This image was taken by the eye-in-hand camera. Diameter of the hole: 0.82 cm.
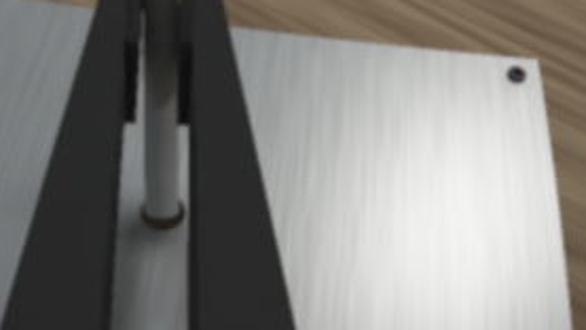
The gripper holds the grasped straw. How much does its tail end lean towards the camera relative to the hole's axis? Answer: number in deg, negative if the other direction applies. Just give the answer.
-32
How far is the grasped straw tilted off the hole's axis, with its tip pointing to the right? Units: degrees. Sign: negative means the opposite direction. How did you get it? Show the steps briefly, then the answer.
Tip at (161,210)
30 mm back along its center line: (160,45)
If it were straight, that would be at (163,101)
The difference has a component of 3.7 px to the left
At about 6.39 px/mm, that's 3.7 / 6.39 = 0.6 mm
Its tail end leans asin(0.6 / 30) = 1° that way, so its tip points to the right
So: 1
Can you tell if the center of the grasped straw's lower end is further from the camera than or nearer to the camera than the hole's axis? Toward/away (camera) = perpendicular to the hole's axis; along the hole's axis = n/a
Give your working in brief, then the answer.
Tip at (161,210), hole at (162,211)
Gap along the axis ≈ 3.4 mm
Pushed straight in, it lands at (161,221)
Its miss has a component of 9.5 px nearer to the camera
Scale that way ≈ 4.67 px/mm
Offset = 9.5 / 4.67 = 2.0 mm
So: nearer
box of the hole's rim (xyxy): [139, 192, 185, 230]
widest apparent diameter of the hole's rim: 46 px
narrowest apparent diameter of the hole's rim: 38 px
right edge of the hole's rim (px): (185,211)
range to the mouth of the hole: 16.6 cm
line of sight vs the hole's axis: 33°
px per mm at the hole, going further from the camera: 4.6
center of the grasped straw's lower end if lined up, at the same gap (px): (163,201)
